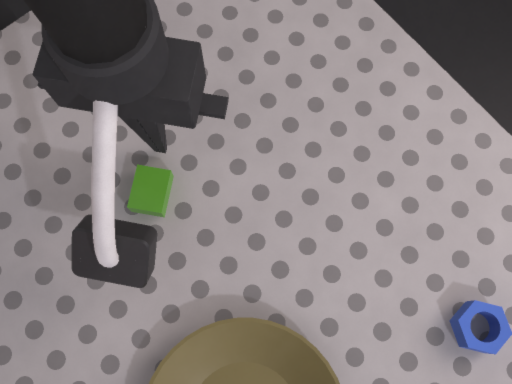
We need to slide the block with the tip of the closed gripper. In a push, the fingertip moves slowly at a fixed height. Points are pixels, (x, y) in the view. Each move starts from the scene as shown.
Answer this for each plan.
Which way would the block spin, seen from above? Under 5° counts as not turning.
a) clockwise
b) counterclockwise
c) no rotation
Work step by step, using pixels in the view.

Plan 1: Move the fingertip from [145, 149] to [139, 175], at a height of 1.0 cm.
Center of mass: [151, 191]
Looking along the push, its line passes 1.3 cm right of the center of mass.
Pushing on the right turns it counterclockwise.
Answer: b

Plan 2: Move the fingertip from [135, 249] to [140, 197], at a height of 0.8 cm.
Center of mass: [151, 191]
Looking along the push, its line passes 0.9 cm left of the center of mass.
Pushing on the left turns it clockwise.
Answer: a

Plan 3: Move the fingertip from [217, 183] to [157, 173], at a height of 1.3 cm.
Center of mass: [151, 191]
Looking along the push, its line passes 1.6 cm right of the center of mass.
Pushing on the right turns it counterclockwise.
Answer: b

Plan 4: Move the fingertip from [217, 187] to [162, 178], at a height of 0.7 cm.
Center of mass: [151, 191]
Looking along the push, its line passes 1.4 cm right of the center of mass.
Pushing on the right turns it counterclockwise.
Answer: b

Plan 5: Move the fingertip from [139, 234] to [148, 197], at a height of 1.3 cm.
Center of mass: [151, 191]
The line of the push goes through the center of mass.
That leaves almost no lever to turn it.
Answer: c

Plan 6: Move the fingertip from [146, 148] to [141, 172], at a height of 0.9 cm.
Center of mass: [151, 191]
Looking along the push, its line passes 1.2 cm right of the center of mass.
Pushing on the right turns it counterclockwise.
Answer: b
